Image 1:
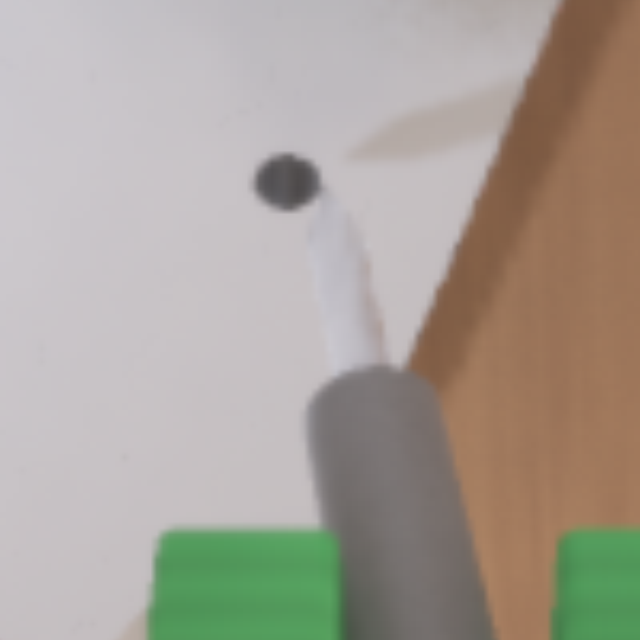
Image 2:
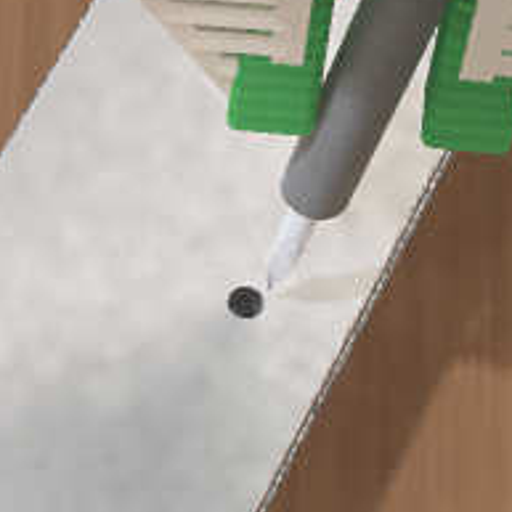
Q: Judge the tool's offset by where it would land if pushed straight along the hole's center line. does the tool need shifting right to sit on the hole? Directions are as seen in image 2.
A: no

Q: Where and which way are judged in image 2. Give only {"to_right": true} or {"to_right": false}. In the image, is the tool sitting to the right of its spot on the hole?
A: {"to_right": true}

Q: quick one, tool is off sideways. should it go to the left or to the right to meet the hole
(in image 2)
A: to the left

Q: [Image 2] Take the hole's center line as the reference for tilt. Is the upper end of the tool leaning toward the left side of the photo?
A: No

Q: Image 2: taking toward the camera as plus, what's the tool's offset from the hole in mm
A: -1.6 mm
